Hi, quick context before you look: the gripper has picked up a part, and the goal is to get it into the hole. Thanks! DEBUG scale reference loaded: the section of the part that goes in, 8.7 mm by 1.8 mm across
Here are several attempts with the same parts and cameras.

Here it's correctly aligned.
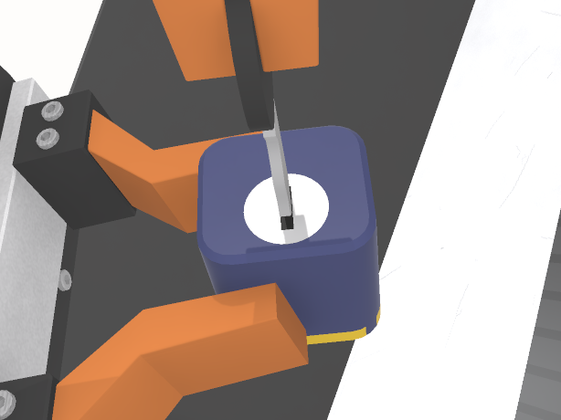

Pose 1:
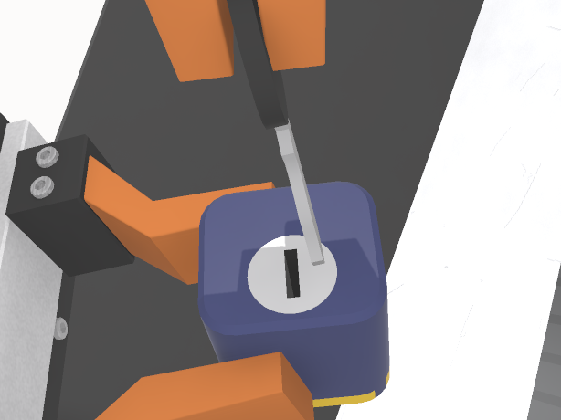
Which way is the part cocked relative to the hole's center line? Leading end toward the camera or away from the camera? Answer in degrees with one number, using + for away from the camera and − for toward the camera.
-18
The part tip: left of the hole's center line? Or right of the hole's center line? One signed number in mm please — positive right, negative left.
+4.6
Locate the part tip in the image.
[318, 259]
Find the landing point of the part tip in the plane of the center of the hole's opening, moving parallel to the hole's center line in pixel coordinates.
[320, 269]

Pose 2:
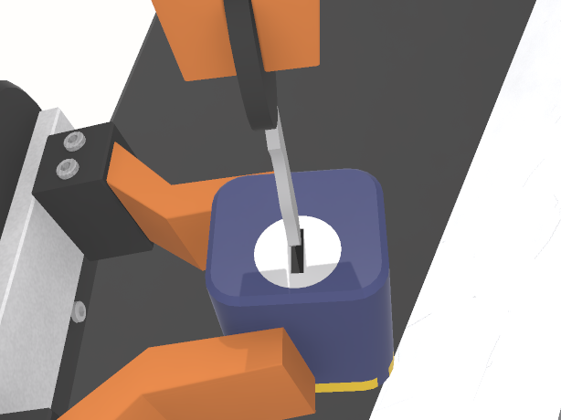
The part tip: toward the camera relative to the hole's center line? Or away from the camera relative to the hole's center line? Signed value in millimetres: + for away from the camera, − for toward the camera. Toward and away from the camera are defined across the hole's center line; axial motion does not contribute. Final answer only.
+0.1
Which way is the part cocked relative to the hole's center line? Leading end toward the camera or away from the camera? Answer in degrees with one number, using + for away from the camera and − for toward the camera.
-7
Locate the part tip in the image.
[295, 240]
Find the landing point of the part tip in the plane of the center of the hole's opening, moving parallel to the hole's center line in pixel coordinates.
[297, 250]

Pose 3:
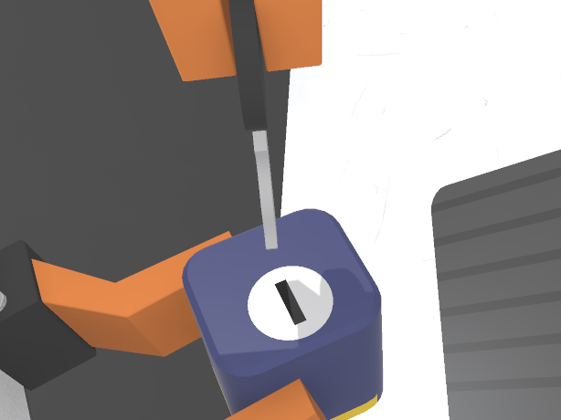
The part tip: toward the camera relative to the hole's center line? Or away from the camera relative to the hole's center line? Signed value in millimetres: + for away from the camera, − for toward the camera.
+4.6
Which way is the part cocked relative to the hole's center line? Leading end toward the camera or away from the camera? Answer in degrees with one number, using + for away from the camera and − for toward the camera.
-7
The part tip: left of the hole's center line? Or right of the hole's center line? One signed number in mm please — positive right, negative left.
-1.2
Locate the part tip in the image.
[271, 243]
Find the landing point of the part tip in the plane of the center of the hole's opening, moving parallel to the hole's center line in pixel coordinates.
[279, 281]

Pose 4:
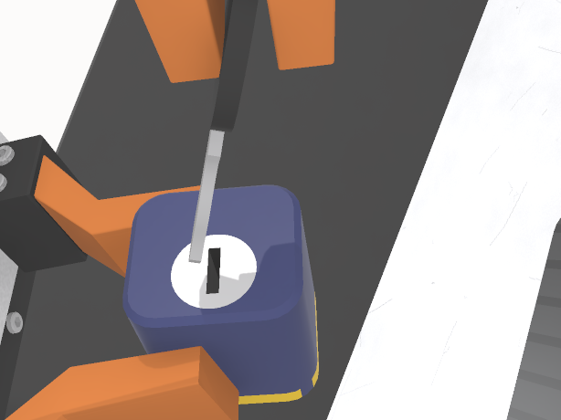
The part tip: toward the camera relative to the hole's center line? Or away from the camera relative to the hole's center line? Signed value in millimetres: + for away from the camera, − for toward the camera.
-1.4
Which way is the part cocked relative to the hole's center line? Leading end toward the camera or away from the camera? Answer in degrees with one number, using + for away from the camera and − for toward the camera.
-8
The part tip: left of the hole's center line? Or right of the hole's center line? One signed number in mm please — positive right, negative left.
-2.2
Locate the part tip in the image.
[194, 257]
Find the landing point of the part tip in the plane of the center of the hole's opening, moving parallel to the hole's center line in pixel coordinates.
[203, 281]

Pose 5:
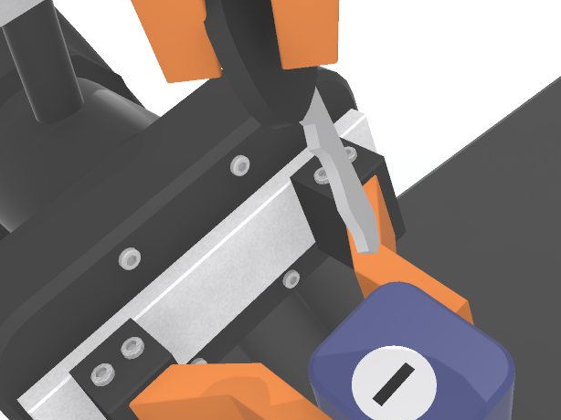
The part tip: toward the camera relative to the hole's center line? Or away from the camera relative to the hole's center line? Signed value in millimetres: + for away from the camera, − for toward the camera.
+9.8
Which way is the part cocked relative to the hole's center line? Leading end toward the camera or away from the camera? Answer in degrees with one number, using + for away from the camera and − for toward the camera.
-14
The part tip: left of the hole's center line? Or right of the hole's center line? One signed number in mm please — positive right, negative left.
0.0
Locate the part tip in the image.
[373, 247]
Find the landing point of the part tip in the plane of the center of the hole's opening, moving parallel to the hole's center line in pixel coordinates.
[386, 334]

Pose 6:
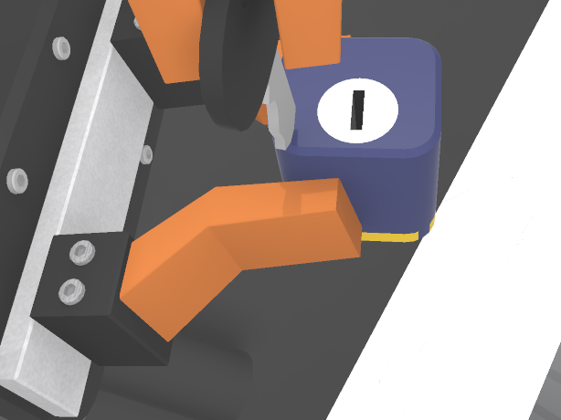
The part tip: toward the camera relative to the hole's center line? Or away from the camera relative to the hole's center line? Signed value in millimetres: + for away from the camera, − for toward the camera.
-3.7
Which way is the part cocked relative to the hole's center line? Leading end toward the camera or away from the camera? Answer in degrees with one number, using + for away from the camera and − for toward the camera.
+14
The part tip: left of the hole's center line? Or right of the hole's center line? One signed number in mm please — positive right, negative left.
-13.2
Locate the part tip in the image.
[287, 134]
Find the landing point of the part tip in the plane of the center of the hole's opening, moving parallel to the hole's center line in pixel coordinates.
[287, 136]
